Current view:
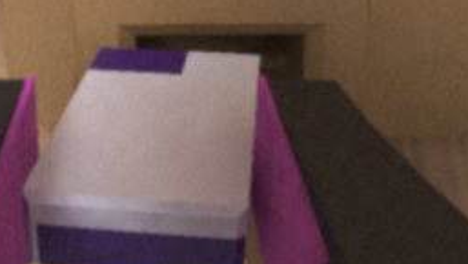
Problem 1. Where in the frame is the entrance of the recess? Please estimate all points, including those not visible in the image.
(221, 77)

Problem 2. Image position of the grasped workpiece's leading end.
(179, 78)

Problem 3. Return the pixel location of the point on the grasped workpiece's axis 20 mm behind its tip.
(158, 152)

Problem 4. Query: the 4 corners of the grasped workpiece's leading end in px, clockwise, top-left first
(108, 51), (253, 58), (250, 106), (109, 98)

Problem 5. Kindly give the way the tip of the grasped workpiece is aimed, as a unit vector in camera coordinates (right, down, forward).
[0.15, -0.47, 0.87]

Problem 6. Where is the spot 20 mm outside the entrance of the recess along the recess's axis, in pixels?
(237, 144)

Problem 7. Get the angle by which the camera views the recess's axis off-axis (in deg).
20.8

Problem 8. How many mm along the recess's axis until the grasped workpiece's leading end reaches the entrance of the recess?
2 mm

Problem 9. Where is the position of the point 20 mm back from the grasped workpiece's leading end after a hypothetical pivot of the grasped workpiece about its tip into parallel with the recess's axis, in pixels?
(186, 147)

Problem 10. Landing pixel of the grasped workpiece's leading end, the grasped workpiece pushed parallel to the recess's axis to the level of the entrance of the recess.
(179, 74)

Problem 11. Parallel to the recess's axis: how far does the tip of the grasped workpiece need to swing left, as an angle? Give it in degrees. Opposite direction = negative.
8.5

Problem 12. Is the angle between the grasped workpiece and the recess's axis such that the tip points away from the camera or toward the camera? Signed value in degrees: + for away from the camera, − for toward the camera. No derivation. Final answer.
-0.3

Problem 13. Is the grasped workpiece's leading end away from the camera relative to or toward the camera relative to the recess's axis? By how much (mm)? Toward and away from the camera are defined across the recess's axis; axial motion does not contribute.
1 mm toward

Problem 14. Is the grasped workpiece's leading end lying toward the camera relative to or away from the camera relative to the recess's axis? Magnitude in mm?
1 mm toward

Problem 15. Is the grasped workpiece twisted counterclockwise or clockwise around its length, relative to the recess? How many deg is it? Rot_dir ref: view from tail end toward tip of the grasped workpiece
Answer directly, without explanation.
1.0° clockwise

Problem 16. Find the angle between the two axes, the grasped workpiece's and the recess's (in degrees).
8.5
